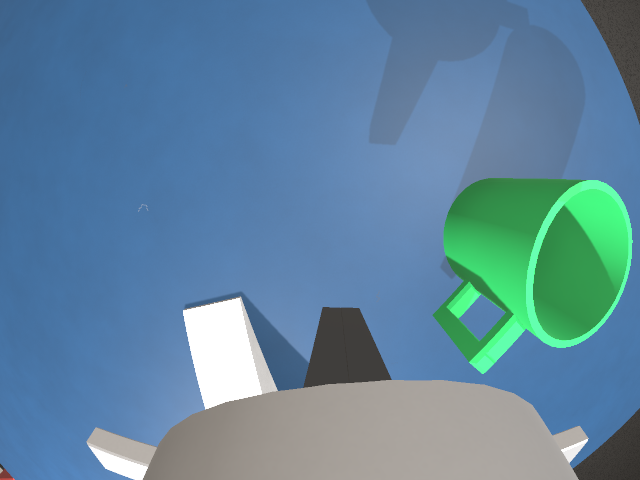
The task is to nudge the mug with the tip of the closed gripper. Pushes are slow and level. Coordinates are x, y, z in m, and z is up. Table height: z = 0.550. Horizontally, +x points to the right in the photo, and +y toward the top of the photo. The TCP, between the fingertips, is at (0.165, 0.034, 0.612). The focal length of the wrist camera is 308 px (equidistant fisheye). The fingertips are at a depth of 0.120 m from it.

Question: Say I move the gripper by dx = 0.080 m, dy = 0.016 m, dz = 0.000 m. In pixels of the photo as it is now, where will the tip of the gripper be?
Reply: (519, 271)

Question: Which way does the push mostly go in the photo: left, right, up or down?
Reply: right

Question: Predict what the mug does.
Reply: It slides along with almost no turn.
